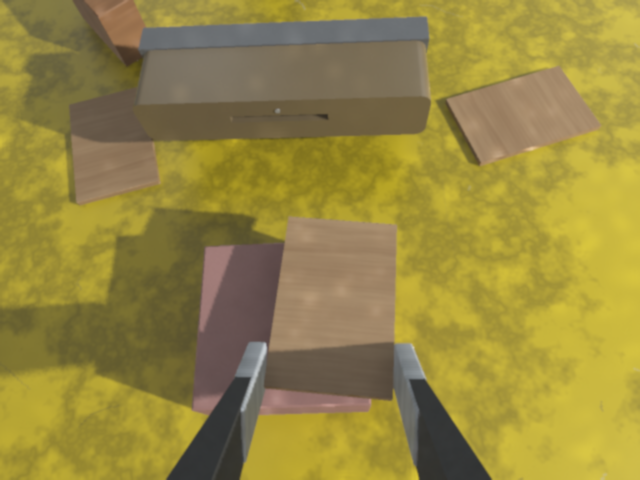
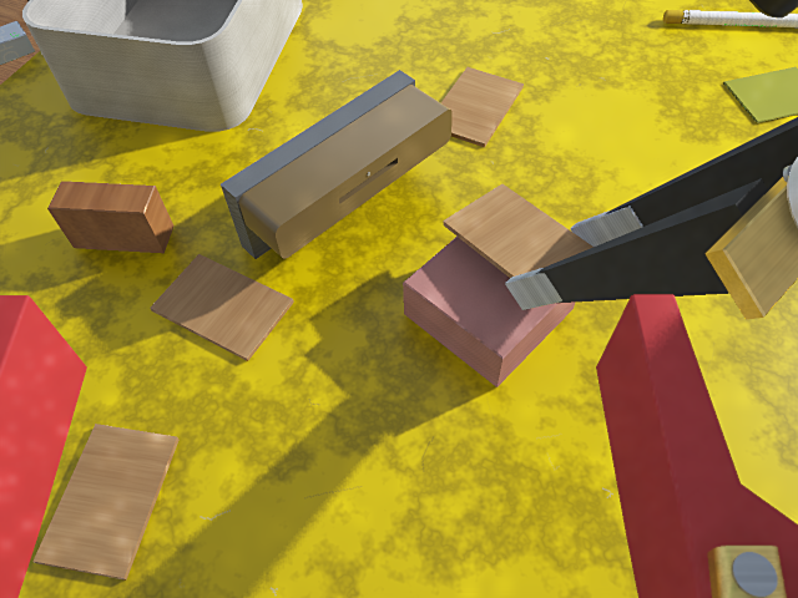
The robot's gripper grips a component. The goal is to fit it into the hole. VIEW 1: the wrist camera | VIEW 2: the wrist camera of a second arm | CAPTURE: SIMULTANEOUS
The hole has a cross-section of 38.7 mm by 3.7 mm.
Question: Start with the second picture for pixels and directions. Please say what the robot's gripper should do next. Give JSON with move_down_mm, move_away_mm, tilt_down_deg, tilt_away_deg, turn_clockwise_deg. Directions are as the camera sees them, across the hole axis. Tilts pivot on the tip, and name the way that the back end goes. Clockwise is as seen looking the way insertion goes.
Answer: {"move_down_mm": 20.4, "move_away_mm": -13.8, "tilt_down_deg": -1, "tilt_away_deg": 7, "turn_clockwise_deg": -2}
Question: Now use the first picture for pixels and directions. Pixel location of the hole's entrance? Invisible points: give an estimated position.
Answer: (279, 118)
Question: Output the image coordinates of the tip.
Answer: (342, 222)
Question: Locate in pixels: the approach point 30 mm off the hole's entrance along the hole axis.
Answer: (275, 184)
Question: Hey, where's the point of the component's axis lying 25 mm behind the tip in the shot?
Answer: (336, 287)
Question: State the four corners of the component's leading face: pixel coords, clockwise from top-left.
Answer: (288, 216), (396, 224), (395, 228), (289, 220)
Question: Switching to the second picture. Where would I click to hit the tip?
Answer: (473, 203)
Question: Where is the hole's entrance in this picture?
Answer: (369, 180)
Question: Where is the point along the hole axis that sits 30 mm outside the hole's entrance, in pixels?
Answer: (412, 213)
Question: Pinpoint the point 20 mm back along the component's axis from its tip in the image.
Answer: (503, 226)
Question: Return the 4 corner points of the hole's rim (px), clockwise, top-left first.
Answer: (338, 199), (397, 157), (397, 163), (339, 204)
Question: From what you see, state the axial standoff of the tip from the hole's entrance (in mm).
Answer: 46.0
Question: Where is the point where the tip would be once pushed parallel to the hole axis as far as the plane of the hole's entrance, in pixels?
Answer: (405, 155)
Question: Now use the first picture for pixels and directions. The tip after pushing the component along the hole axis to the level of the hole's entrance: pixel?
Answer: (341, 117)
